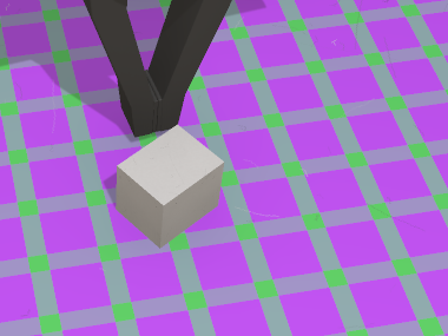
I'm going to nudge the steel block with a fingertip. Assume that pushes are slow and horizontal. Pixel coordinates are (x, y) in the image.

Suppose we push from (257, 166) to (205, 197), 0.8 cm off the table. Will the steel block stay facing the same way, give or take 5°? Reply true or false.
false
